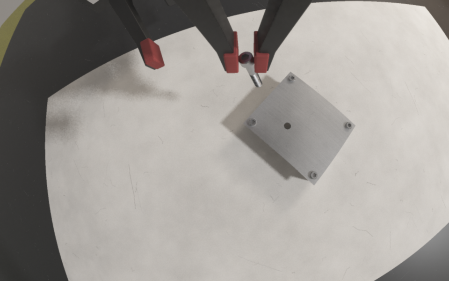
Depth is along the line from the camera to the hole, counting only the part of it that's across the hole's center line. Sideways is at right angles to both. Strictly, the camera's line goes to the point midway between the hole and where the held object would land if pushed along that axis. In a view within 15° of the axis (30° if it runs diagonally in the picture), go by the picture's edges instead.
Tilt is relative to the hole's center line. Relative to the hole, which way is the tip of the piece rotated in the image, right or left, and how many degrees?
Right, 15 degrees
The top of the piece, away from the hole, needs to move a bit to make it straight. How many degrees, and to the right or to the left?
15° to the right
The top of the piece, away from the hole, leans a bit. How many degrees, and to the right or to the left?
15° to the left
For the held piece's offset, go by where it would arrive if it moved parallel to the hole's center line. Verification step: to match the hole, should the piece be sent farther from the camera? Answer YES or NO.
NO
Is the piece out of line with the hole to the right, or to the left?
left
